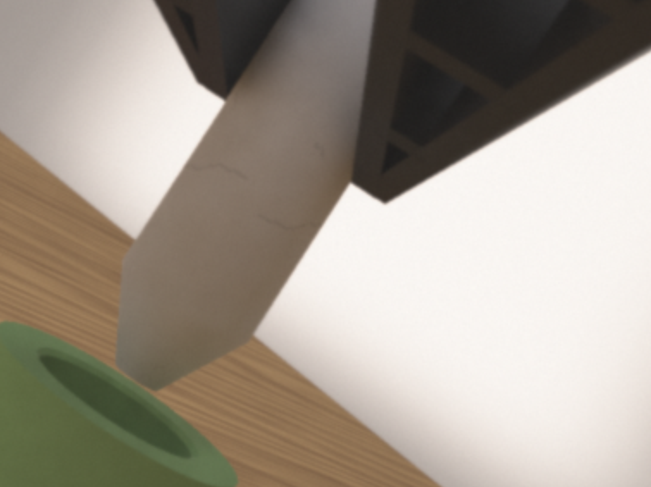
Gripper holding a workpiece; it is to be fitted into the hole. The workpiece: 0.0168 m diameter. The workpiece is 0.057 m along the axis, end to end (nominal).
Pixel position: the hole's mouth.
(117, 402)
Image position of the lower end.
(136, 376)
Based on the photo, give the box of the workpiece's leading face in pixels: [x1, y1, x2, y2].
[115, 362, 157, 391]
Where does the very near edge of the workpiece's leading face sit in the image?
(134, 380)
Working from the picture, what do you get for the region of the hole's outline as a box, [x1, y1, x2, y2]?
[41, 350, 193, 455]
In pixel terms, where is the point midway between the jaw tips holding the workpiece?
(325, 92)
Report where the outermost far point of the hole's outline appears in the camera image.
(127, 388)
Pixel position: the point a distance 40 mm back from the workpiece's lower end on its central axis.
(330, 76)
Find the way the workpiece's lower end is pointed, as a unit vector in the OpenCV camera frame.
[-0.54, 0.84, -0.04]
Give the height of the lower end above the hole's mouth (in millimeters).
3.3 mm
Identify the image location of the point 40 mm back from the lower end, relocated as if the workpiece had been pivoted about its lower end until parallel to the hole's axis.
(330, 76)
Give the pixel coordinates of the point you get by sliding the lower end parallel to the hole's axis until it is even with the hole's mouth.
(120, 401)
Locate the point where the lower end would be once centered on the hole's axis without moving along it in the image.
(134, 376)
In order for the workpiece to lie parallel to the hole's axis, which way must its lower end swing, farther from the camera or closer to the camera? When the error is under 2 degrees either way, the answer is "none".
none
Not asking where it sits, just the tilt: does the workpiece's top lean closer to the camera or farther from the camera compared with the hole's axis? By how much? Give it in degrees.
0 degrees
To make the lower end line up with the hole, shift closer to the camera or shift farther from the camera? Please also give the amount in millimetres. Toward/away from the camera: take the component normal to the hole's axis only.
Closer, 0.9 mm
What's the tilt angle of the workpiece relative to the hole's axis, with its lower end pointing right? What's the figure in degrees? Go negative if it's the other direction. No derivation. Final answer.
0
